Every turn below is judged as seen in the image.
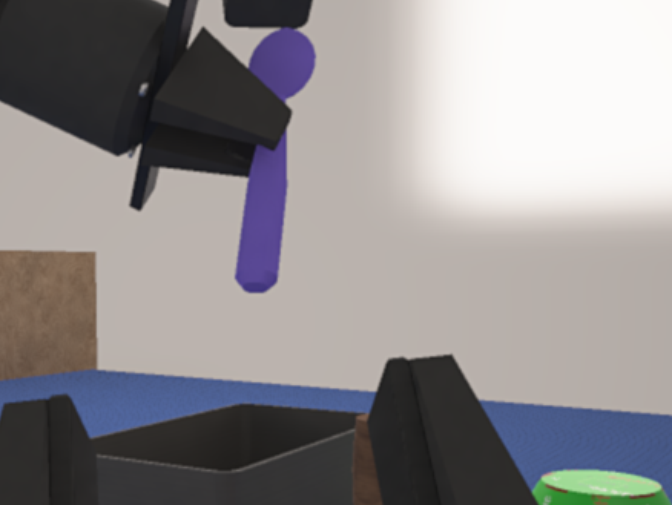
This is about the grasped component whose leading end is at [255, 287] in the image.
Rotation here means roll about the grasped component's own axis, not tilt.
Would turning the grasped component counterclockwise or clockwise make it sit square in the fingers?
clockwise
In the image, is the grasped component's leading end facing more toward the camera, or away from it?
toward
